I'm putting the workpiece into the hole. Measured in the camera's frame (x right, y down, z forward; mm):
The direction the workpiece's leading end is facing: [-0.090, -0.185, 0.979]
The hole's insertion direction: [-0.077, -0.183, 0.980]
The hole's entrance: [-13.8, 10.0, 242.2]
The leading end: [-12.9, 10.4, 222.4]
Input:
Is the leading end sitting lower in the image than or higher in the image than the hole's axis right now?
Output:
Higher
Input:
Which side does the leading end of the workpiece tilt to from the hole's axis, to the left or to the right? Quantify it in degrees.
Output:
1° left
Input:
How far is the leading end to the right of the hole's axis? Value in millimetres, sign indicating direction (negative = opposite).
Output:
-0.6
